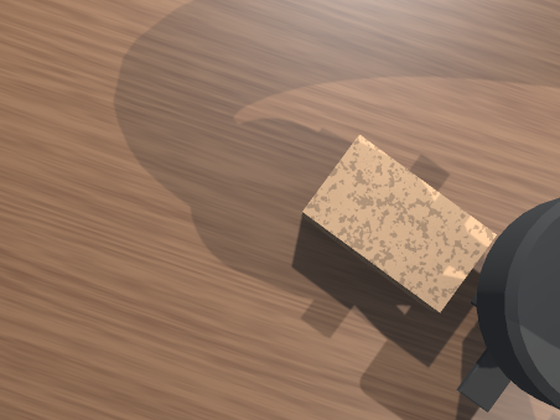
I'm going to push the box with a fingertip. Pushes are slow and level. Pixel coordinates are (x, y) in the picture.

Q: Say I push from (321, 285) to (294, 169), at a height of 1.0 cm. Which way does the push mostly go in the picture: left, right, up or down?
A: up

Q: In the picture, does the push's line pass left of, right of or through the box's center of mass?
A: Left of it

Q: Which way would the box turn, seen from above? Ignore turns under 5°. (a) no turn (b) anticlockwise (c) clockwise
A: c
